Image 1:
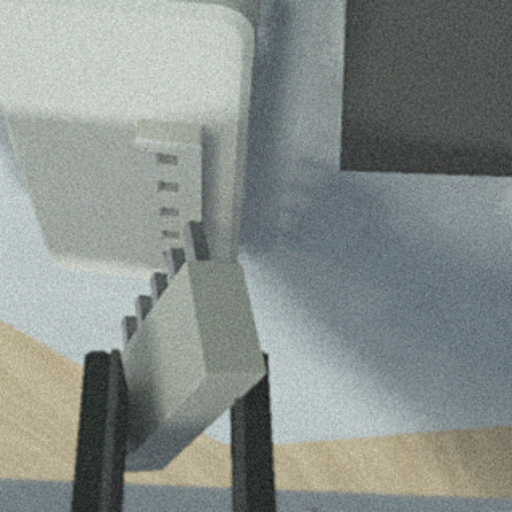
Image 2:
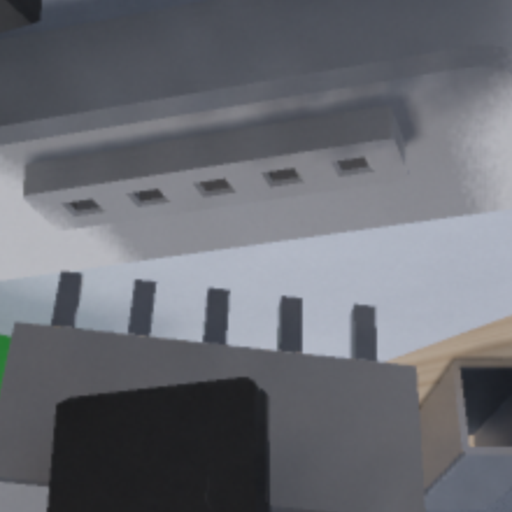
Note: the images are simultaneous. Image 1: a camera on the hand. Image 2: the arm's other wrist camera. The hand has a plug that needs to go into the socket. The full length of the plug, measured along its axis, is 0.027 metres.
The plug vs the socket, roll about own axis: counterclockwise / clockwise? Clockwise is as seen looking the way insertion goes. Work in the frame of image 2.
Clockwise

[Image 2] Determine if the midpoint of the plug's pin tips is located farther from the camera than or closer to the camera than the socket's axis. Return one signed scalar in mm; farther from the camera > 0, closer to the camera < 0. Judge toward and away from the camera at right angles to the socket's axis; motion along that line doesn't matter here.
+0.2

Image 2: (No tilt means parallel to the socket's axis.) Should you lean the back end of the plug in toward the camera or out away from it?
away

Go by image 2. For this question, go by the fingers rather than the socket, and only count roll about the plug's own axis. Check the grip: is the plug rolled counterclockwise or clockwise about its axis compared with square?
Clockwise

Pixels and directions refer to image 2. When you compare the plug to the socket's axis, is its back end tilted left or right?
Left

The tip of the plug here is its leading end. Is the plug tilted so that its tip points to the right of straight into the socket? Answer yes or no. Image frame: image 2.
yes
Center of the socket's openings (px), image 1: (170, 213)
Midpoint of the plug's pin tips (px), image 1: (158, 275)
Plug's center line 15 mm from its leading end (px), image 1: (170, 358)
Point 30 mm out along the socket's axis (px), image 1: (141, 372)
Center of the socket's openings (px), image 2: (214, 187)
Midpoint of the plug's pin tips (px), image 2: (217, 295)
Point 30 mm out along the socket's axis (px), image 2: (223, 454)
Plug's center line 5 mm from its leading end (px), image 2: (215, 333)
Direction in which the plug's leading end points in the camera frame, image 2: [0.05, -0.71, 0.70]
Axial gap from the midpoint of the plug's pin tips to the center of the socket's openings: 12.8 mm
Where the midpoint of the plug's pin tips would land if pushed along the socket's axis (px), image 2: (214, 188)
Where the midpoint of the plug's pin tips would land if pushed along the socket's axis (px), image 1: (169, 213)
